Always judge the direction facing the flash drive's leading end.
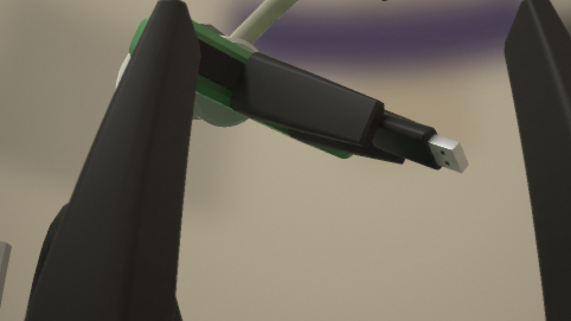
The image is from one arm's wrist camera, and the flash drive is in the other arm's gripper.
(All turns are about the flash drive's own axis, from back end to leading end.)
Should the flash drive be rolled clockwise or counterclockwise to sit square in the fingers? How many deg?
counterclockwise, 28°
